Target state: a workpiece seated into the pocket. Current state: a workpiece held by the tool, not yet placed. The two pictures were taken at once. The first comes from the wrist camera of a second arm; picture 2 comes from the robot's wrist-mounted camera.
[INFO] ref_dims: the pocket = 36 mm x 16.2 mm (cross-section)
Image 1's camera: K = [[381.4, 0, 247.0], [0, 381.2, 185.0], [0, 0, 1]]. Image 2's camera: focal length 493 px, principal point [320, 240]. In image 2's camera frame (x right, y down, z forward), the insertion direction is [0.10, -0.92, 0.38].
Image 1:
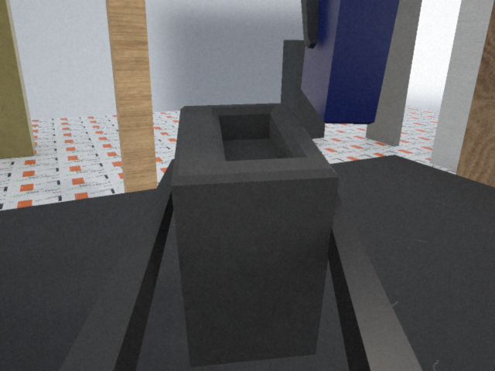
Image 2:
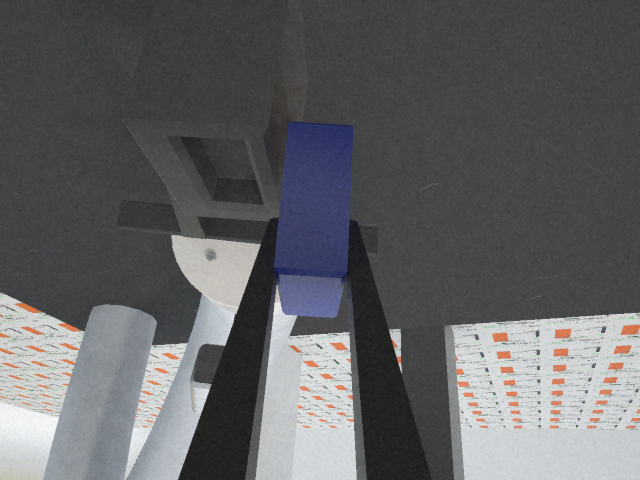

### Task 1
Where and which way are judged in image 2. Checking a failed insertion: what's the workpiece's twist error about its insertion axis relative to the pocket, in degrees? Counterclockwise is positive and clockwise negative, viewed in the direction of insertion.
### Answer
-3.5°
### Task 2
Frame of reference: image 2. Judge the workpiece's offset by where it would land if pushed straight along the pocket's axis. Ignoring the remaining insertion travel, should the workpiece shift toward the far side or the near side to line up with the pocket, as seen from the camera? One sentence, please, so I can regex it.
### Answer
It should shift toward the far side.
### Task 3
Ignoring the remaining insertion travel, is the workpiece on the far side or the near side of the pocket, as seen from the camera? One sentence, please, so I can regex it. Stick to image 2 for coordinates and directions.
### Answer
It is on the near side.
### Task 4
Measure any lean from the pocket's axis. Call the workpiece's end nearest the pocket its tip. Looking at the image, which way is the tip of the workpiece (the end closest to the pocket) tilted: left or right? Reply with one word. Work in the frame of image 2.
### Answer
left
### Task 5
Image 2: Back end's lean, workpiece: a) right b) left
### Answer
a
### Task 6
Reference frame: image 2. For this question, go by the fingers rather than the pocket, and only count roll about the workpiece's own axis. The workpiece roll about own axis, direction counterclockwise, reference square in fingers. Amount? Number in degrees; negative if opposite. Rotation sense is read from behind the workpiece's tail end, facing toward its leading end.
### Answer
0.0
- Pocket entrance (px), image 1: [251, 128]
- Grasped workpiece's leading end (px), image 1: [332, 106]
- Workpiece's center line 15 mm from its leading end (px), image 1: [340, 55]
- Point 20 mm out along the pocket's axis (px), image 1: [252, 50]
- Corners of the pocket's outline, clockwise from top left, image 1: [218, 109], [270, 107], [296, 154], [226, 157]
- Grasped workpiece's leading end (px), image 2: [319, 162]
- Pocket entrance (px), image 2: [225, 179]
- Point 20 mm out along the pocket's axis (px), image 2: [212, 246]
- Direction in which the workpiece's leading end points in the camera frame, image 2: [0.06, -0.92, 0.38]
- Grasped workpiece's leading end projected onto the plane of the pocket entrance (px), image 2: [319, 159]
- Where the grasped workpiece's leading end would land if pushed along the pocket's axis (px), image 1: [332, 109]
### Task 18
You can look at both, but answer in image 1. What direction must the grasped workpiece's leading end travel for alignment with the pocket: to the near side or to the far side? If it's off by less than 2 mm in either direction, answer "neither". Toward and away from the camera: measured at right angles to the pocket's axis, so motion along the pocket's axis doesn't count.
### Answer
Near side
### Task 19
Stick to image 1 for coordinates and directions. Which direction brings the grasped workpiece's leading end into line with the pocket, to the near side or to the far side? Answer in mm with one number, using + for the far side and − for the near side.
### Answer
-19.9
